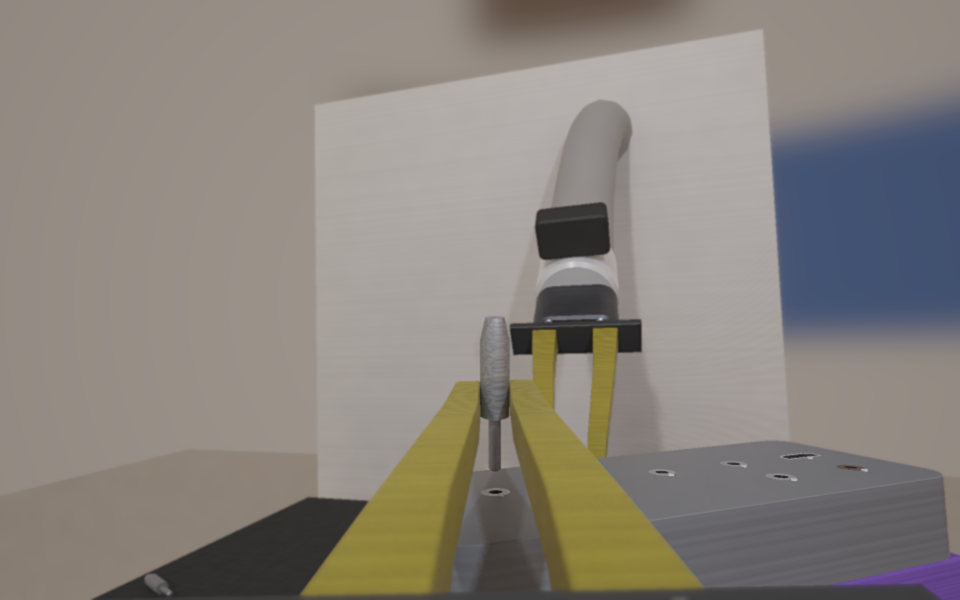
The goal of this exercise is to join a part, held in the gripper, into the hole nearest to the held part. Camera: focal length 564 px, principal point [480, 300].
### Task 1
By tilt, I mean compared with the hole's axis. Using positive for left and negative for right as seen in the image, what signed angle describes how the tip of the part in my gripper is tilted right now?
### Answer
2°

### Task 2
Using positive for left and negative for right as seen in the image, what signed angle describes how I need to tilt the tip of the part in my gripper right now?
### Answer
-2°

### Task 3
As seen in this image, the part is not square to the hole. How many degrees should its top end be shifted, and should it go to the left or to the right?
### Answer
2 degrees, to the left

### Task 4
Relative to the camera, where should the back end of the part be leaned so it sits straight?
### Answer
Away from the camera

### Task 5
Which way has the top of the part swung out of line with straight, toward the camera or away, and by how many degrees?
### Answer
Toward the camera, 11°

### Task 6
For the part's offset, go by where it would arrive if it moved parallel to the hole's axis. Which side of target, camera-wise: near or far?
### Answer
Far.

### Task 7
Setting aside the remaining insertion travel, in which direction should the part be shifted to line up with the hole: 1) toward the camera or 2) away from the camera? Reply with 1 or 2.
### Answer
1
